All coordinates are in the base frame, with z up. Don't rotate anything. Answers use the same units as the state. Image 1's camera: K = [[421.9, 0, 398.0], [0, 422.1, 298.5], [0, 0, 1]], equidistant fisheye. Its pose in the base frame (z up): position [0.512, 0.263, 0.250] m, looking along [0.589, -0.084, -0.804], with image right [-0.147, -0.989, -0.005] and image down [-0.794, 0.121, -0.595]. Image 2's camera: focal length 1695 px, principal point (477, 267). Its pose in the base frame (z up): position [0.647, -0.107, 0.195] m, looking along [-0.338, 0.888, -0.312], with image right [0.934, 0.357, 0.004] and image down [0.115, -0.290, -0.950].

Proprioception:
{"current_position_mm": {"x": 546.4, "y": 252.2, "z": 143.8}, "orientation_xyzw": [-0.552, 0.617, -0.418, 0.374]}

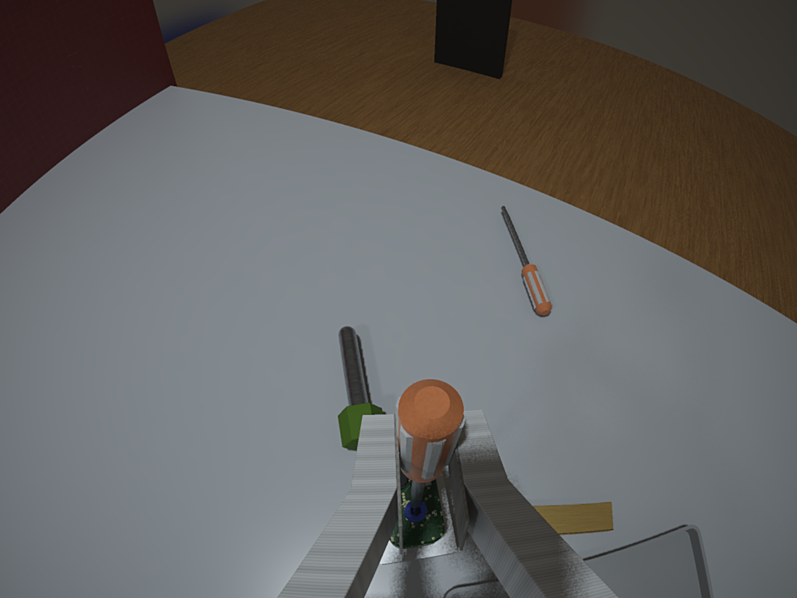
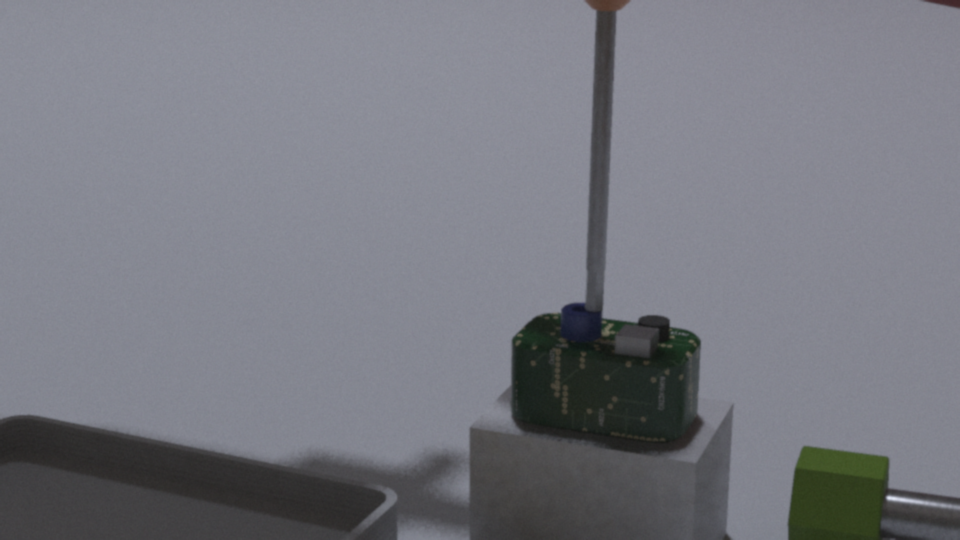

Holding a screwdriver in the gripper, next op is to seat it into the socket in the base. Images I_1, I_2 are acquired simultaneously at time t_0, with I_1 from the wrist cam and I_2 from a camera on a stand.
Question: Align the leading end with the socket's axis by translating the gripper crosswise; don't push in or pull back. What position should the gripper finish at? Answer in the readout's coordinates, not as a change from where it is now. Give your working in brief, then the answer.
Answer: Now at {"x": 546.4, "y": 252.2, "z": 143.8}
Move by {"x": -3.0, "y": 0.0, "z": 0.0}
x: 546.4 - 3.0 = 543.4
y: 252.2 + 0.0 = 252.2
z: 143.8 + 0.0 = 143.8
Answer: {"x": 543.4, "y": 252.2, "z": 143.8}
